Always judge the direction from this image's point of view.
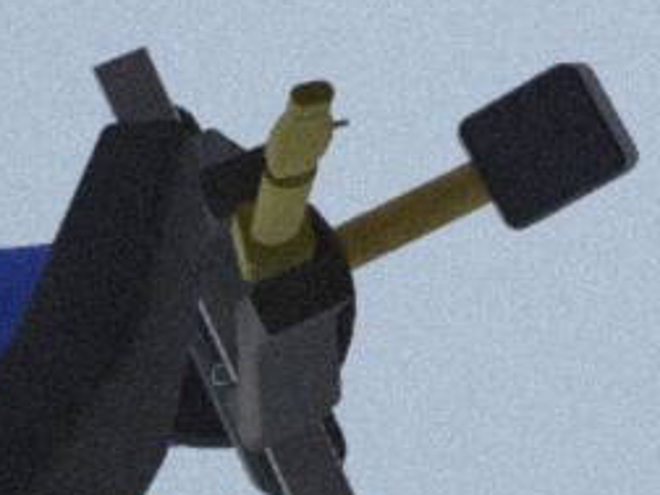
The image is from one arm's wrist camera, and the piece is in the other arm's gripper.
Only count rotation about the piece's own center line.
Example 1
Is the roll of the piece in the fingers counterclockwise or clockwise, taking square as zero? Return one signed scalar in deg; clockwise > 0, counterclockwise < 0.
11.9

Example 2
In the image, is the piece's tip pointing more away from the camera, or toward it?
toward
